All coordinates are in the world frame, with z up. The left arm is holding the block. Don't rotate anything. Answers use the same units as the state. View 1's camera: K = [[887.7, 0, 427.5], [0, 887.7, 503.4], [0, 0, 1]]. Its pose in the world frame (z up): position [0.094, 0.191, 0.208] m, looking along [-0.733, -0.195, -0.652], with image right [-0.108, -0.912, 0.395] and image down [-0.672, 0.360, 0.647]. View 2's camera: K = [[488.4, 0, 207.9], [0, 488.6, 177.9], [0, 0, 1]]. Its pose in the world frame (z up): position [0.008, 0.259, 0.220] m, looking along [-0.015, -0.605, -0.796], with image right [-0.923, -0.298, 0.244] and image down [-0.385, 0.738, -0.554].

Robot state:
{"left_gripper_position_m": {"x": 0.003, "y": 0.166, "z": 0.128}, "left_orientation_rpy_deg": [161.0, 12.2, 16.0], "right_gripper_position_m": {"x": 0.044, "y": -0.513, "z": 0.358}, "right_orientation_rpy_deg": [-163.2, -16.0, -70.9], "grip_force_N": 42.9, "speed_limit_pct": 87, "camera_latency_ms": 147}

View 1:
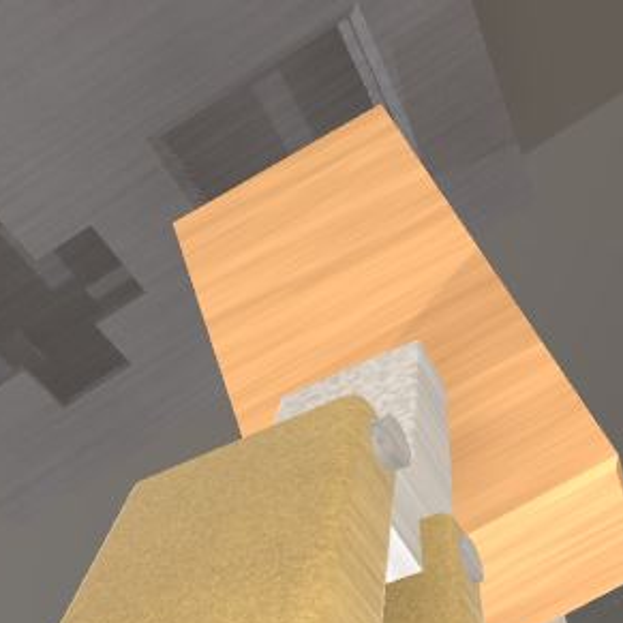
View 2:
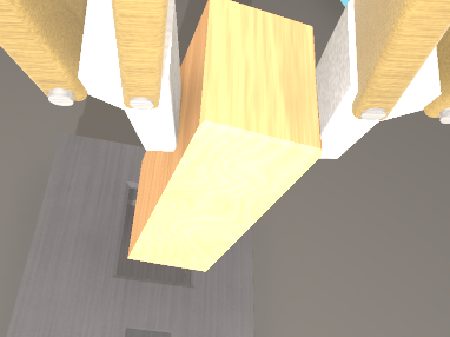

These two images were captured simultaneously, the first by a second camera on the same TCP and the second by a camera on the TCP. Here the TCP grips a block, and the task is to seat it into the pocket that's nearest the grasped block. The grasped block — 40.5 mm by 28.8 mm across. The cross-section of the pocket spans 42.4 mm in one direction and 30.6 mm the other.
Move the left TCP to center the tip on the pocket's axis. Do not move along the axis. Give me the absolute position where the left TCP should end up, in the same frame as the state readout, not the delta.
{"x": 0.006, "y": 0.161, "z": 0.128}

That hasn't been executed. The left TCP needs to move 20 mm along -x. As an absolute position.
{"x": -0.017, "y": 0.166, "z": 0.128}

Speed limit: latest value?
87%
